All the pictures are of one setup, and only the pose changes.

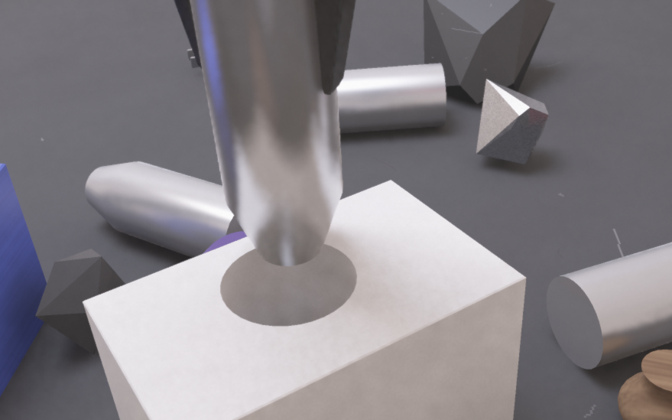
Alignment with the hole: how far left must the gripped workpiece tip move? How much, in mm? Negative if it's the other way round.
1.6

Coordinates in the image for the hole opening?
(288, 280)

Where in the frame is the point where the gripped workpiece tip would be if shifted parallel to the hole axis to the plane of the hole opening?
(290, 246)

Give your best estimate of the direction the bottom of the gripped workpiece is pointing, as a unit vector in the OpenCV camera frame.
[0.06, 0.77, 0.63]

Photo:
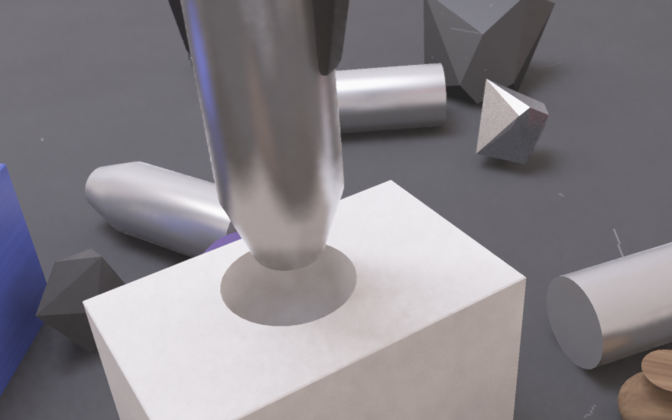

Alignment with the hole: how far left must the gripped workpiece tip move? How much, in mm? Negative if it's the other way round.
1.1

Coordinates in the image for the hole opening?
(288, 280)

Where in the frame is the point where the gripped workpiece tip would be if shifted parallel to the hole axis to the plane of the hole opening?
(292, 275)

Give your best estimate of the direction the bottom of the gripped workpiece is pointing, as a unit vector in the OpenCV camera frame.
[0.08, 0.81, 0.58]

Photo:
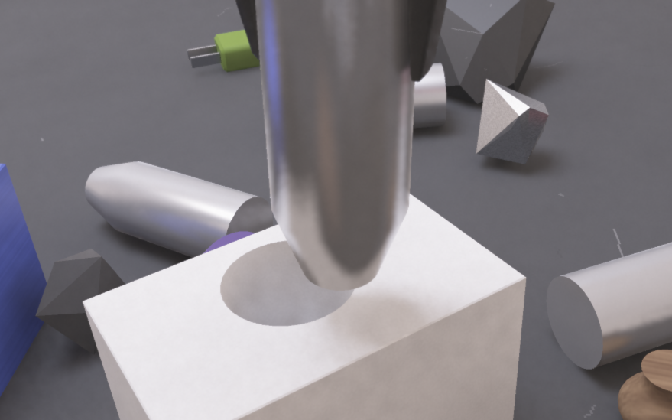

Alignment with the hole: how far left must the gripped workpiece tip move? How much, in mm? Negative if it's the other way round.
13.3

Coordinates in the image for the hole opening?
(288, 280)

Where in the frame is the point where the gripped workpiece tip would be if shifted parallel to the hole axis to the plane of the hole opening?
(344, 308)

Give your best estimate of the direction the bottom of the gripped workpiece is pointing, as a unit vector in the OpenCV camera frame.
[0.02, 0.80, 0.60]

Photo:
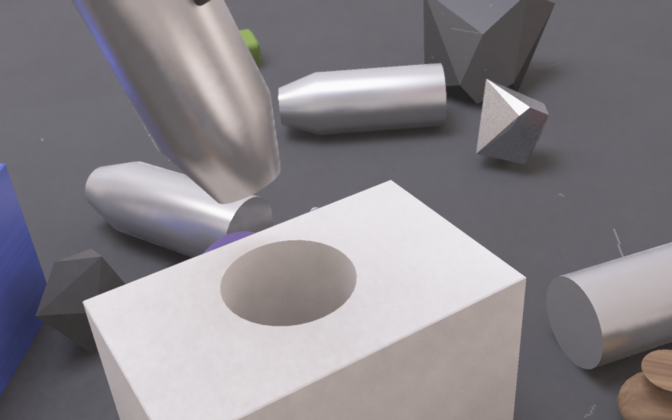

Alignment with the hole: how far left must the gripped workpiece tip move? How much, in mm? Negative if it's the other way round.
-6.8

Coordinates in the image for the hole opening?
(288, 280)

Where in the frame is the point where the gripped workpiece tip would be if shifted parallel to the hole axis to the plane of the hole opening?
(259, 259)

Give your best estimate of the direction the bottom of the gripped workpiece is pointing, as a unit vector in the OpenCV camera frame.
[0.42, 0.82, 0.38]

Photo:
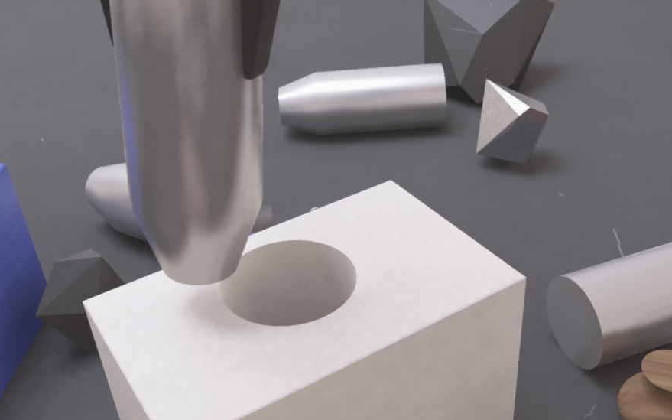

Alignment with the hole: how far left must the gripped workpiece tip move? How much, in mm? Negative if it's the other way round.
-21.3

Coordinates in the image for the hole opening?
(288, 280)

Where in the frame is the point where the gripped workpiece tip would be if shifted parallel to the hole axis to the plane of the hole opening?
(207, 300)

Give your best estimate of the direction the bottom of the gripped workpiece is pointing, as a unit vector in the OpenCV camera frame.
[-0.04, 0.86, 0.50]

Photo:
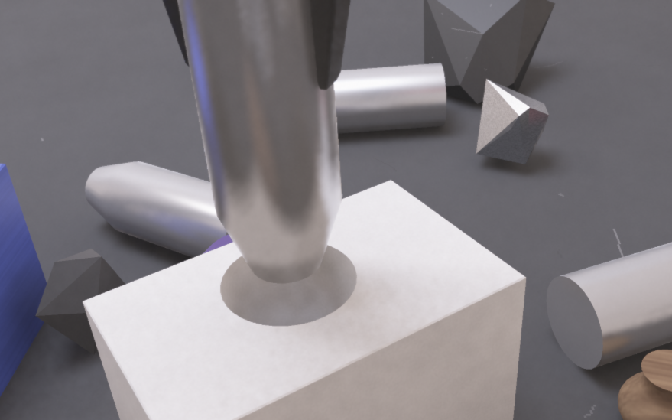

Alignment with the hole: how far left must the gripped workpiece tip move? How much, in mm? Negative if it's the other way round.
0.0

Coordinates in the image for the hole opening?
(288, 280)

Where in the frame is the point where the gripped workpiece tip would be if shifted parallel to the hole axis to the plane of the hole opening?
(288, 280)

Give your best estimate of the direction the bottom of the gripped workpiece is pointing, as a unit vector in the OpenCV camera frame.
[0.07, 0.82, 0.57]

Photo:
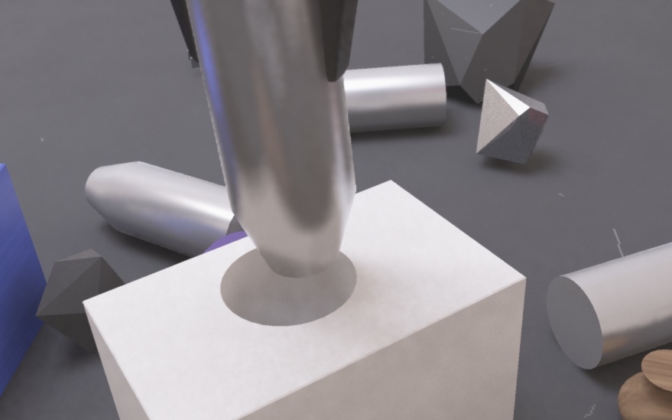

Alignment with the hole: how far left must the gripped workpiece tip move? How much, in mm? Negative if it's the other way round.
4.4

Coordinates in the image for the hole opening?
(288, 280)

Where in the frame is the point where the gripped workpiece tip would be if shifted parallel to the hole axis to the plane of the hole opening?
(305, 277)

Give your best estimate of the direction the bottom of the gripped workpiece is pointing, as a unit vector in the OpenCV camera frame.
[0.12, 0.83, 0.55]

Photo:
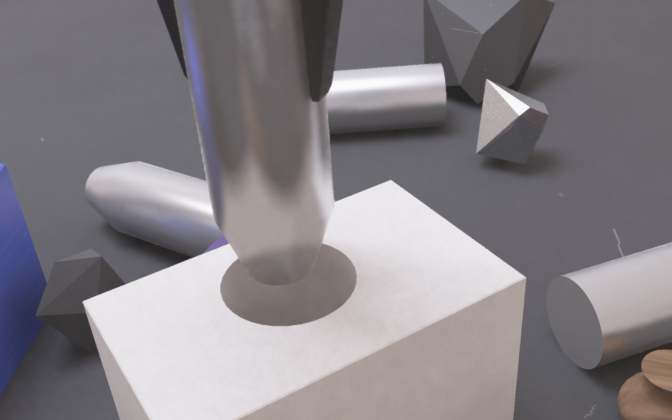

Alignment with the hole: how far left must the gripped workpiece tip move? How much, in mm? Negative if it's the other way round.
-1.4

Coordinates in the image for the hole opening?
(288, 280)

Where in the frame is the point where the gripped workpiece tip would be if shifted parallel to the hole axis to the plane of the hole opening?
(281, 265)

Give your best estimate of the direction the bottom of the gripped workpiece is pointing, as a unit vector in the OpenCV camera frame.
[0.07, 0.82, 0.57]
